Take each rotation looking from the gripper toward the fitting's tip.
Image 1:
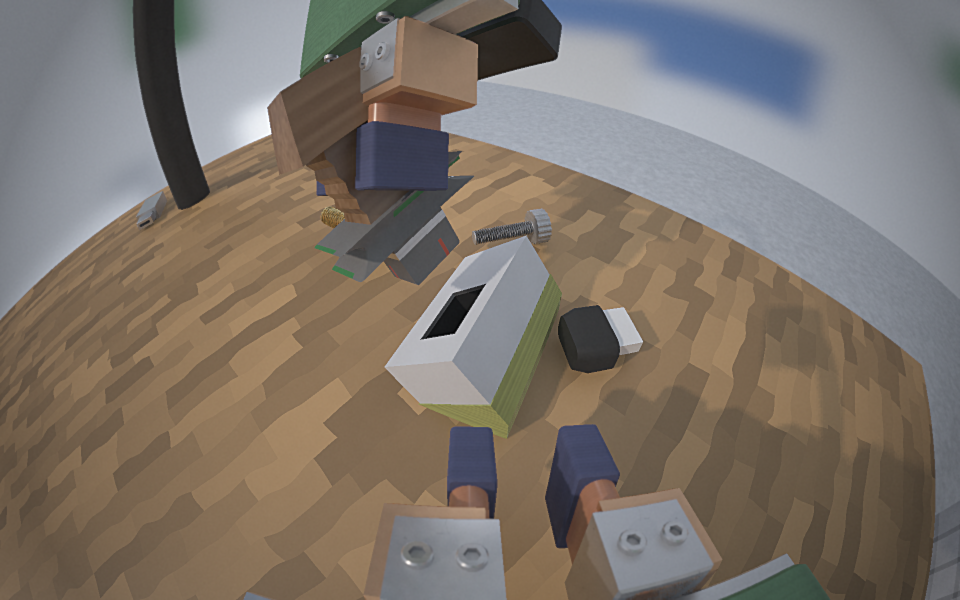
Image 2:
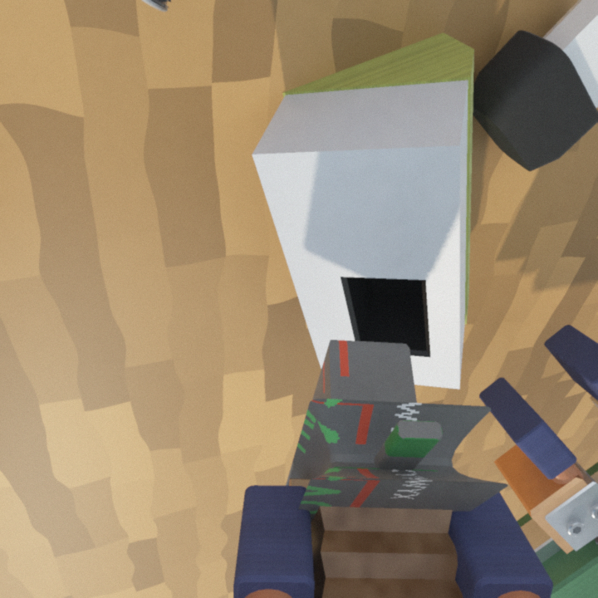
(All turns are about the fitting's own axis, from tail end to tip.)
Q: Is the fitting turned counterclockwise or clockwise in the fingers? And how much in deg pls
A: clockwise, 4°
